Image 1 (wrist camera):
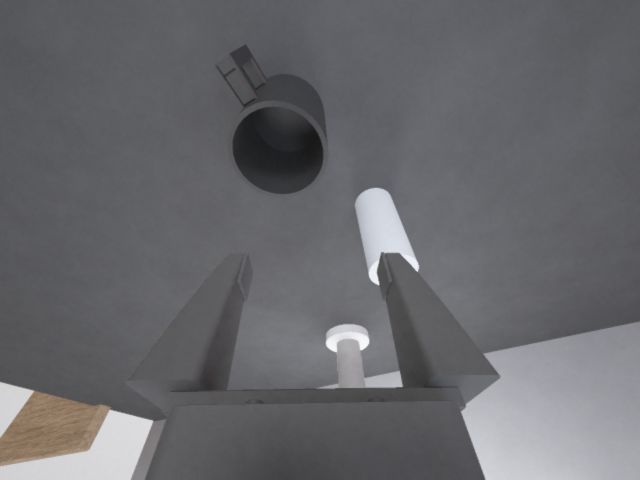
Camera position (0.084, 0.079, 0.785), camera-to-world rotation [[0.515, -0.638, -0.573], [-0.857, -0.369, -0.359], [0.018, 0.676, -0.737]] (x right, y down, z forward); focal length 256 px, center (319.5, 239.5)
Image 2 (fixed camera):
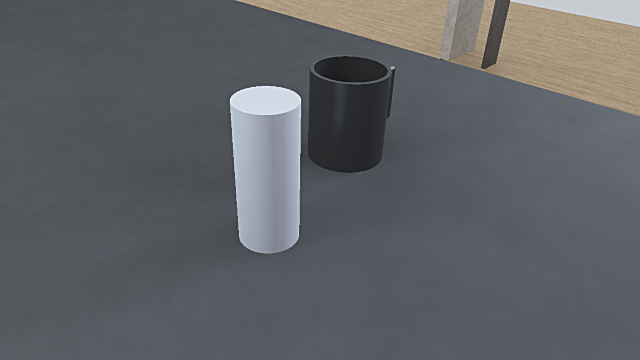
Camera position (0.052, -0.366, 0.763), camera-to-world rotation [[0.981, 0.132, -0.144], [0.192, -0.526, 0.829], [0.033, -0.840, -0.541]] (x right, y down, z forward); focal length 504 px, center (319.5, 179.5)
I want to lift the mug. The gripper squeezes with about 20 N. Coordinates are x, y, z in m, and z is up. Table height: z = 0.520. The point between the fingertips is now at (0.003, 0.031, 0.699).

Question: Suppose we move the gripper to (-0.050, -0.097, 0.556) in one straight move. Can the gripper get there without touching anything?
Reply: No.

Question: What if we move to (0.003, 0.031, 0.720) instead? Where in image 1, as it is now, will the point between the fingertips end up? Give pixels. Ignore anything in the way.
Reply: (315, 297)

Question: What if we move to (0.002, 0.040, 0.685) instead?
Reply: (300, 238)

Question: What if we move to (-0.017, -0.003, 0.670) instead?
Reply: (344, 265)

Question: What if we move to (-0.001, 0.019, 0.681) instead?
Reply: (329, 250)

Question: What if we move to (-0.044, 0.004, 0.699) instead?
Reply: (314, 320)

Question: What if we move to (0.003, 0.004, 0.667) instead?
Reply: (352, 238)

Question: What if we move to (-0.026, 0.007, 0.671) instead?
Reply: (324, 269)

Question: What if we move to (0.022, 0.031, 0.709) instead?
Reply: (337, 252)
